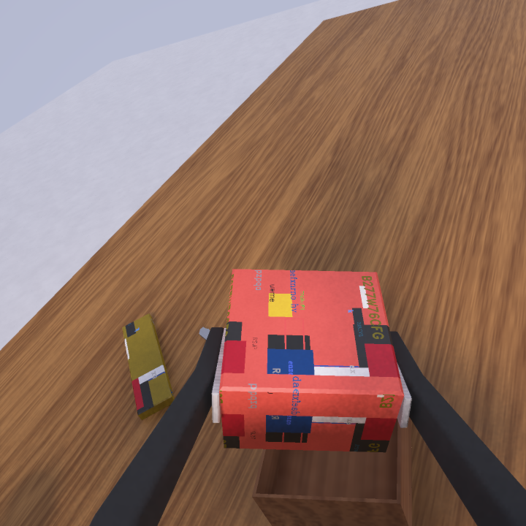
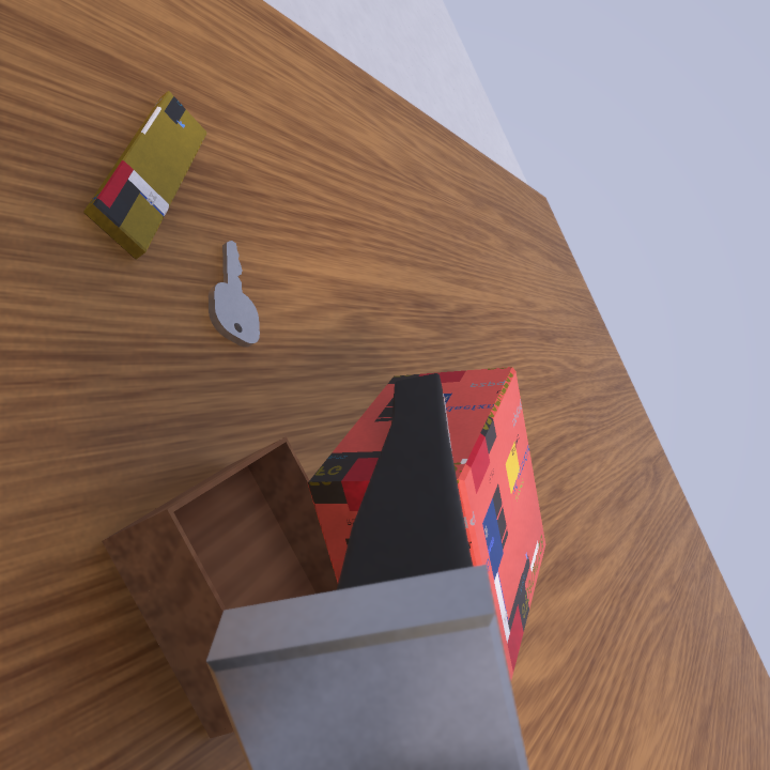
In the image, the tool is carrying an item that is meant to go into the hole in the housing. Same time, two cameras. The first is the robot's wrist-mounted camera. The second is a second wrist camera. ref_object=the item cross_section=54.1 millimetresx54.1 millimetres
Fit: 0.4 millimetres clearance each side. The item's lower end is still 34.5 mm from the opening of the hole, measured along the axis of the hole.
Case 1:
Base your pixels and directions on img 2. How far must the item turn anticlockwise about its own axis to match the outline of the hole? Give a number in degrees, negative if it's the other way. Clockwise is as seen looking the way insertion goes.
-10.8

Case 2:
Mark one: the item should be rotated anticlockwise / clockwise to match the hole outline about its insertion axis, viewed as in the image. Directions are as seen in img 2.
clockwise

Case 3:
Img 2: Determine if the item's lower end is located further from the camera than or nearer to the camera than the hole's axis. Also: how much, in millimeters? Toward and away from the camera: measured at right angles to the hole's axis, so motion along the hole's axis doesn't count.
3 mm nearer

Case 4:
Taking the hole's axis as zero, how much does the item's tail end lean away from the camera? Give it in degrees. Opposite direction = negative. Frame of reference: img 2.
4.7

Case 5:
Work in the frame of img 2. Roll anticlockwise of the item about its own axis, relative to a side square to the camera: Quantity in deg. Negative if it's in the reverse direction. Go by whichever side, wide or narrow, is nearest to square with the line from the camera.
34.1

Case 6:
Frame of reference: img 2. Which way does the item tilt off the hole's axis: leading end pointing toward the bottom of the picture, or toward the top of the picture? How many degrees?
19.9° up

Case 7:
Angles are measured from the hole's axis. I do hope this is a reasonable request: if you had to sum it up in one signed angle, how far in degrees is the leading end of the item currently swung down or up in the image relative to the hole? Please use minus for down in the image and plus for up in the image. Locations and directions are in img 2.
+19.9°
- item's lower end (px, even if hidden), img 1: (301, 384)
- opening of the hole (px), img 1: (330, 431)
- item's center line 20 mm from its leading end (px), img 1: (305, 350)
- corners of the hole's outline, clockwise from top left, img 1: (281, 381), (398, 376), (396, 499), (255, 493)
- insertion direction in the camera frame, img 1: [0.33, 0.76, 0.55]
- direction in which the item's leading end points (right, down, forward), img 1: [-0.01, 0.76, 0.65]
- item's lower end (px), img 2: (378, 518)
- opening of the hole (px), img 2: (284, 560)
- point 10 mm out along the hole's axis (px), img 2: (311, 549)
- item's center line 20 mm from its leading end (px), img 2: (454, 518)
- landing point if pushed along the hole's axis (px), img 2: (277, 559)
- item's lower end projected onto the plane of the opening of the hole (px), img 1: (326, 436)
